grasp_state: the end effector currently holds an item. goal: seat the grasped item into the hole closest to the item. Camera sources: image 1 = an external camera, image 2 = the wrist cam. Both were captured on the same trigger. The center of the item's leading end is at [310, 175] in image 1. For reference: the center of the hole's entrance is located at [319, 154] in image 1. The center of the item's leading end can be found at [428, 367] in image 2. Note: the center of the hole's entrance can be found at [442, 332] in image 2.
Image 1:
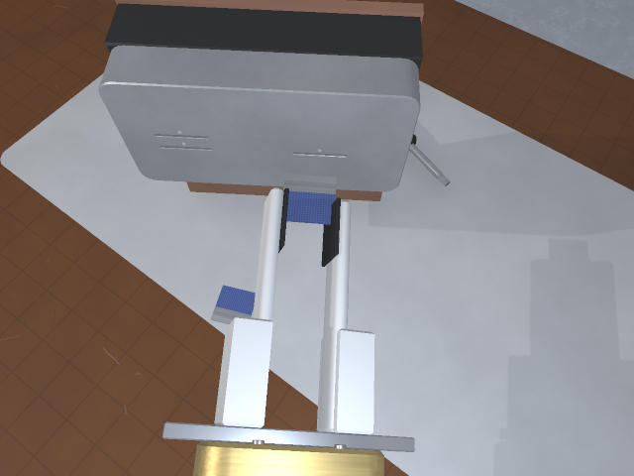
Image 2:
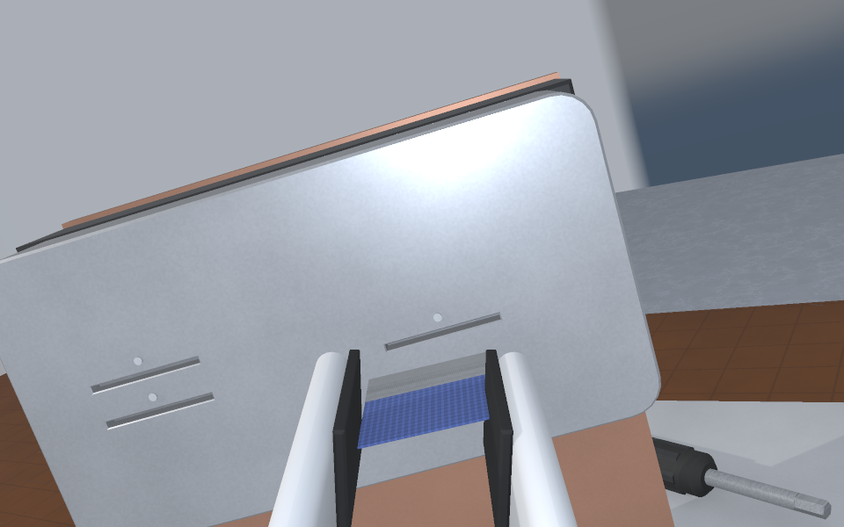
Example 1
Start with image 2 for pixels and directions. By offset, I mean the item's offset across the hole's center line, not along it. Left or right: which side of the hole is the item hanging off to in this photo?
left
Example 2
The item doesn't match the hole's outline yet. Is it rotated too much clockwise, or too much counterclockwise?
It's rotated too much clockwise.
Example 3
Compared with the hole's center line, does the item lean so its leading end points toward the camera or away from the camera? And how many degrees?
Toward, 4°
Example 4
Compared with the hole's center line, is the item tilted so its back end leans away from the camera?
Yes
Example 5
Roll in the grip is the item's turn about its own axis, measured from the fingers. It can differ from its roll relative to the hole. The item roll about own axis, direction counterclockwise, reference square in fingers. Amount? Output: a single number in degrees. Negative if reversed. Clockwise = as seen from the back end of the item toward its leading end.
+15
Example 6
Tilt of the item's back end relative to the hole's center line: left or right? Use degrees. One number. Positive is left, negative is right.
-1
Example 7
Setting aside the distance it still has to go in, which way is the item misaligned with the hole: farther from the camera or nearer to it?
Farther
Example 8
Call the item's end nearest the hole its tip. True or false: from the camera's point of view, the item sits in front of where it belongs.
False
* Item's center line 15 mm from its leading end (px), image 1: [308, 201]
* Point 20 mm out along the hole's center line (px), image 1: [317, 186]
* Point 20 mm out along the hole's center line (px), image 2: [442, 364]
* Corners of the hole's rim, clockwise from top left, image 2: [384, 345], [499, 313], [500, 319], [386, 351]
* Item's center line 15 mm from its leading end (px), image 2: [427, 400]
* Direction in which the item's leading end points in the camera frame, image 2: [0.02, -0.30, 0.95]
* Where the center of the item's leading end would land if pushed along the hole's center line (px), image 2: [429, 348]
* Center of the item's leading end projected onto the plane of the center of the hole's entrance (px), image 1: [312, 157]
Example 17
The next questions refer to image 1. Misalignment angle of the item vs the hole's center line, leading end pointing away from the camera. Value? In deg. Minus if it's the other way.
-4
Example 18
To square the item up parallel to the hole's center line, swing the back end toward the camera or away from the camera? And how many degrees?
Toward, 4°
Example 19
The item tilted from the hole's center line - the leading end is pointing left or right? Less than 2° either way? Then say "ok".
ok
